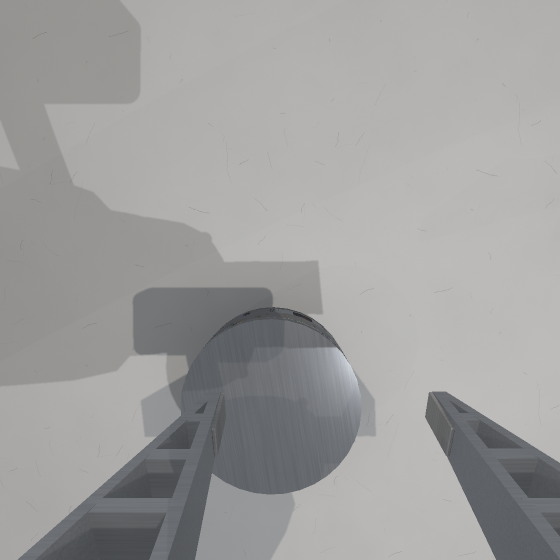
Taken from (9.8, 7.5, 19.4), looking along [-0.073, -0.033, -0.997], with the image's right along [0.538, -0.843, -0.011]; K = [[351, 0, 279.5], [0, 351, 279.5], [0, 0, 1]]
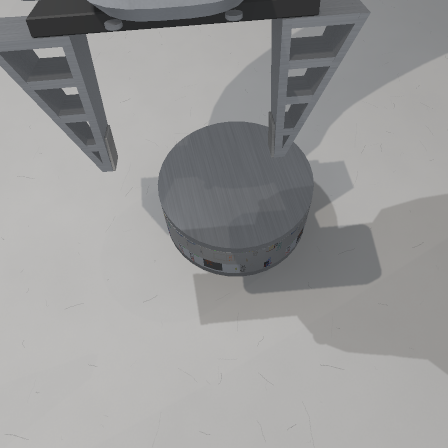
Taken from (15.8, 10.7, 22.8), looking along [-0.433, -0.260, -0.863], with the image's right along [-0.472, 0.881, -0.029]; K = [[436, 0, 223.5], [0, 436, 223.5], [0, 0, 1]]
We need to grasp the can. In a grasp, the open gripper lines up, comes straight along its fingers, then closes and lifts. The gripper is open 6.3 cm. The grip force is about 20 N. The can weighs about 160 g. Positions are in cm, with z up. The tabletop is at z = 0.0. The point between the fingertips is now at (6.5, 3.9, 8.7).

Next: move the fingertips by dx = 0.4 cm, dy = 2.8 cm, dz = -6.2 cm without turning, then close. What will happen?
It slips out as the fingers close.

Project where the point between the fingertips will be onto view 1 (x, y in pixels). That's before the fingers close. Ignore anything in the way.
(267, 311)

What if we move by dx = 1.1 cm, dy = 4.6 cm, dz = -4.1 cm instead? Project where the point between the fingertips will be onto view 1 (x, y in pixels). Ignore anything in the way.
(237, 285)

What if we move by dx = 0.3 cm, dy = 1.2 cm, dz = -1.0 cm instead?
(296, 366)

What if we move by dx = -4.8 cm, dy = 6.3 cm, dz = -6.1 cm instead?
(149, 362)
